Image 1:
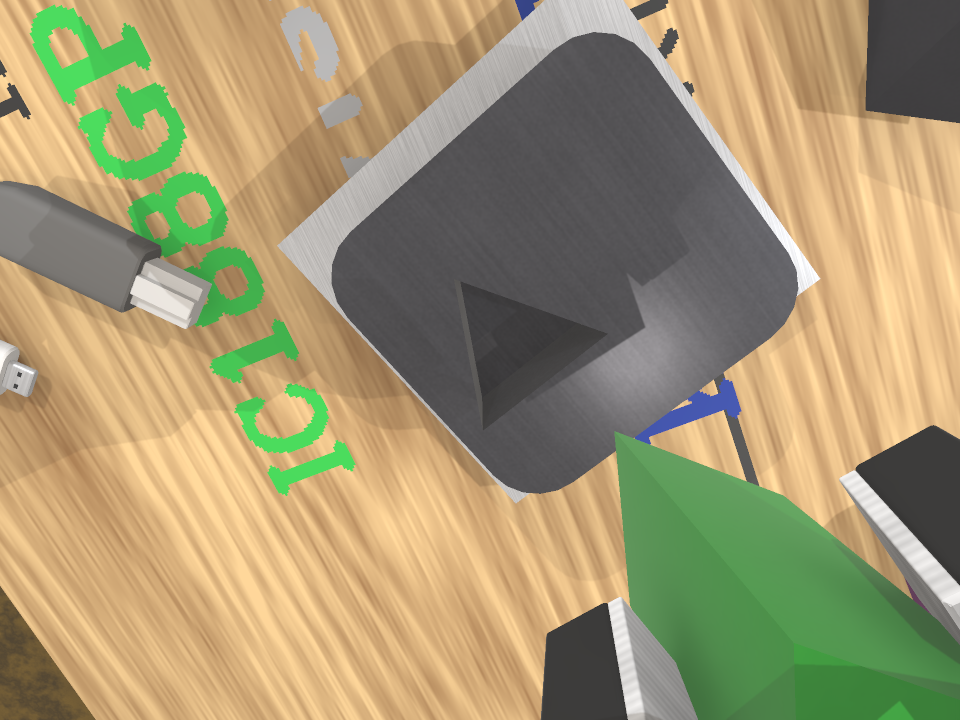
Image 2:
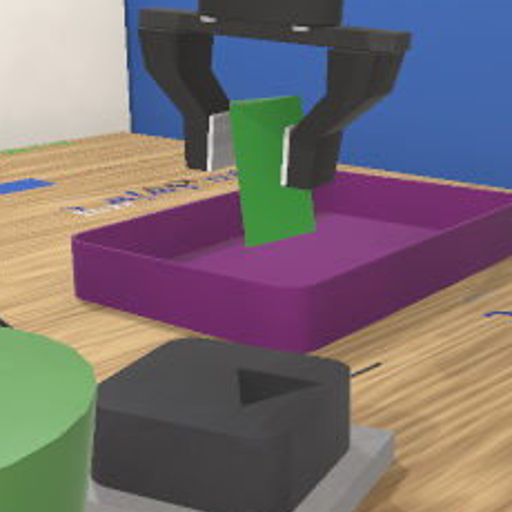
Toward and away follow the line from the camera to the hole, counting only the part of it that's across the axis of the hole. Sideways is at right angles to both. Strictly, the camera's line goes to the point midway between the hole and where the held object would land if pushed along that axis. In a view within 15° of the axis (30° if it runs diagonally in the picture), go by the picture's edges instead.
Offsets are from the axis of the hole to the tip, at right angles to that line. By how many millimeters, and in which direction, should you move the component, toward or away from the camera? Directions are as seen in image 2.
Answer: 23.7 mm toward the camera
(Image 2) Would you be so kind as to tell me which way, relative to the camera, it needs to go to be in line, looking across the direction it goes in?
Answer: Toward the camera
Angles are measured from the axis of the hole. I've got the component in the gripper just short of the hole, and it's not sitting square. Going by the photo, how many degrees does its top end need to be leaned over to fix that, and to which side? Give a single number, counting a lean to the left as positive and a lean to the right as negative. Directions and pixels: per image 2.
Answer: -6.0°
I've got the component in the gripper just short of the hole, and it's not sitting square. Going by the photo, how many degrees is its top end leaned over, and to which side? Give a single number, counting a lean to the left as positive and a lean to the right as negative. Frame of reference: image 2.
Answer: 6.0°
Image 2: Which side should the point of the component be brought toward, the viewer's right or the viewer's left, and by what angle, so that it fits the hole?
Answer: The viewer's left, 6.0°
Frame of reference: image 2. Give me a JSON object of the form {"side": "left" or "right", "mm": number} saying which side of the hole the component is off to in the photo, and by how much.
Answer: {"side": "right", "mm": 1.5}
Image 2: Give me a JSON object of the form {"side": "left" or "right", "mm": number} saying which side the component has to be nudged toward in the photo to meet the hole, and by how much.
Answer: {"side": "left", "mm": 1.5}
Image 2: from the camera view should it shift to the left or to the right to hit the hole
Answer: to the left
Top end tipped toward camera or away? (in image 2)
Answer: away
